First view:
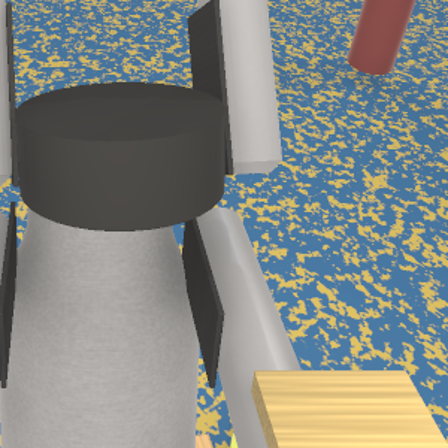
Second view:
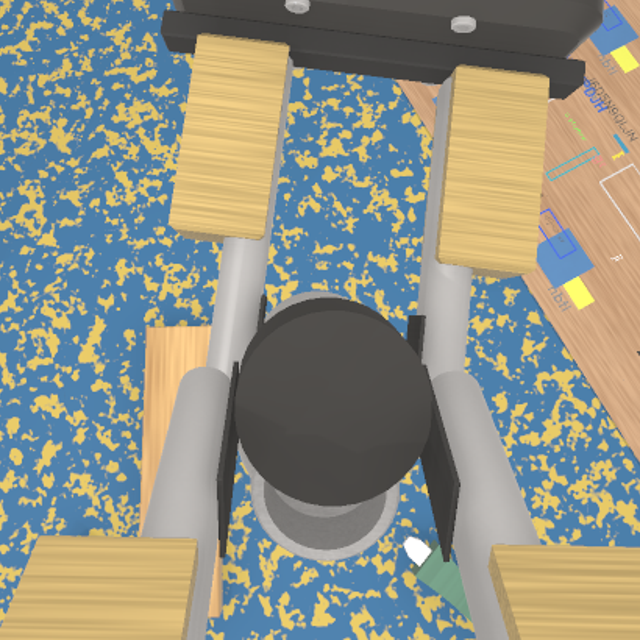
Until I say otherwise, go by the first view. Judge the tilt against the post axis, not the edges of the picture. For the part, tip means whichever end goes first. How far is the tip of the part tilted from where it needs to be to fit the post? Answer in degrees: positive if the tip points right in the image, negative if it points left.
+3°

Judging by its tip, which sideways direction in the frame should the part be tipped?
Left

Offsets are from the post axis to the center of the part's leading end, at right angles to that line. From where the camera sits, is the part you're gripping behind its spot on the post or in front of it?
In front

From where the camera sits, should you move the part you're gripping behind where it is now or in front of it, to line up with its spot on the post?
Behind

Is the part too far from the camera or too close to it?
Too close to the camera, by 20 mm.

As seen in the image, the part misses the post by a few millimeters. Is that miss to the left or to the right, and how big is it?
To the right, 4 mm

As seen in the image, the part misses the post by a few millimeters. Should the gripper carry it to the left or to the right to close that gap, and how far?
To the left, 4 mm

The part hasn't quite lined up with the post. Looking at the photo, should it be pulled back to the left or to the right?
It should be pulled back to the left.

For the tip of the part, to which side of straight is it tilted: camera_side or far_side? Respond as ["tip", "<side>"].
["tip", "far_side"]

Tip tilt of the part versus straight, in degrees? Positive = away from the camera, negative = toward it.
+3°
